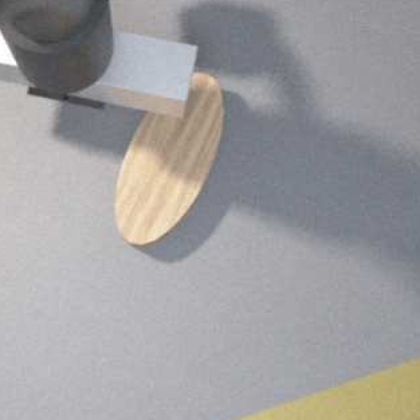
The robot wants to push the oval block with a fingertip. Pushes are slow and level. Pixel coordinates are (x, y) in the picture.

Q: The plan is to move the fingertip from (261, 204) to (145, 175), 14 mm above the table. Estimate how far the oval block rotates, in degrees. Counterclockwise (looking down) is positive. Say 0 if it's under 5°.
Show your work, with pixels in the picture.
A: In the picture, it goes mostly left.
The center of mass is at (169, 161).
The push's line passes below the center of mass.
Pushing left, below the center of mass, turns it clockwise.
Answer: -33
